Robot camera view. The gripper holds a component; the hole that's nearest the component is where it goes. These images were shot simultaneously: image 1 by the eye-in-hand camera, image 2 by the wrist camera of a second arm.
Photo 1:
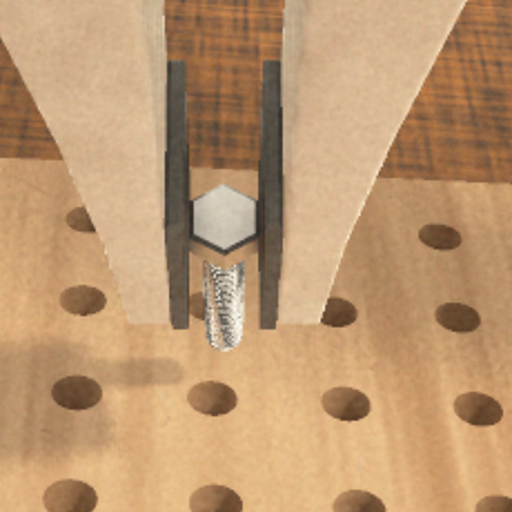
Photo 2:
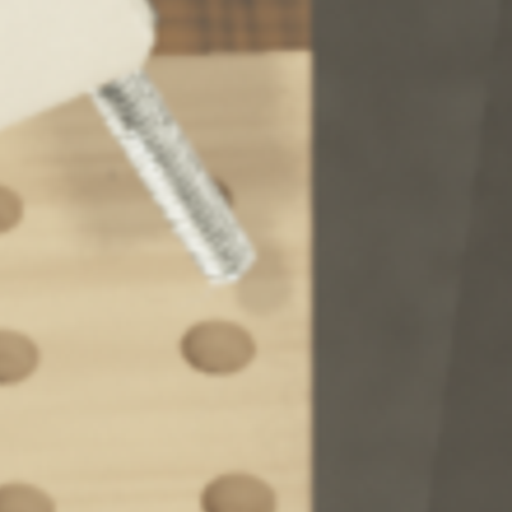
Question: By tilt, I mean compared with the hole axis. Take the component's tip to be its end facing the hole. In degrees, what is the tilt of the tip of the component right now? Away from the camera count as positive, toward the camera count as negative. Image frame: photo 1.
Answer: +28°
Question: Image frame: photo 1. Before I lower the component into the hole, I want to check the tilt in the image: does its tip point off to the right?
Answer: Yes
